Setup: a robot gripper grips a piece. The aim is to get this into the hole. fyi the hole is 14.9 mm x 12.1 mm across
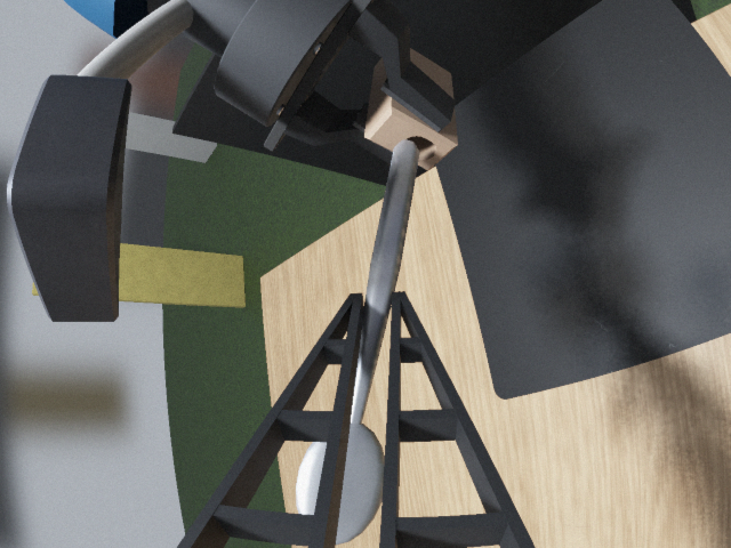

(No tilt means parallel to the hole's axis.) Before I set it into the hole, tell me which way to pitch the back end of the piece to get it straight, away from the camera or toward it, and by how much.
Toward the camera by 9°
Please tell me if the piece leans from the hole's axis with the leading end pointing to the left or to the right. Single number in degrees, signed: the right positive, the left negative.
+7
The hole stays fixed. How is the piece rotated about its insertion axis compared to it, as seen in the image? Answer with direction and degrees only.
counterclockwise 20 degrees
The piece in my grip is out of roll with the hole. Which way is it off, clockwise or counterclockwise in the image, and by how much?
Counterclockwise, by 20°.
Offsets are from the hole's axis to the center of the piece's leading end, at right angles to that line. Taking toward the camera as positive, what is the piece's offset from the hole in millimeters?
5.1 mm
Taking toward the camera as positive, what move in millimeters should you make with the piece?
-5.1 mm
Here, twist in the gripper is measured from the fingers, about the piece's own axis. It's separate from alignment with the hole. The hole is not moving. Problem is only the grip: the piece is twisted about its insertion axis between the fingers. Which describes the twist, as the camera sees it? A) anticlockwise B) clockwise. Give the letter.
B
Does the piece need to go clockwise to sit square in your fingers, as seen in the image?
No
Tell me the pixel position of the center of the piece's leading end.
x=408, y=143
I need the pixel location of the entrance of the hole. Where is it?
x=419, y=148
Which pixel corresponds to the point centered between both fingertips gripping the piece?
x=377, y=300
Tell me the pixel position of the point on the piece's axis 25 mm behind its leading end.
x=398, y=195
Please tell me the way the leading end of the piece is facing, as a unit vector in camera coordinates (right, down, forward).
[0.19, -0.92, 0.34]
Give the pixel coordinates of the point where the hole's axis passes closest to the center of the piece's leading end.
x=419, y=153
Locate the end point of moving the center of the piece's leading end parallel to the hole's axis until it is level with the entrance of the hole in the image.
x=408, y=139
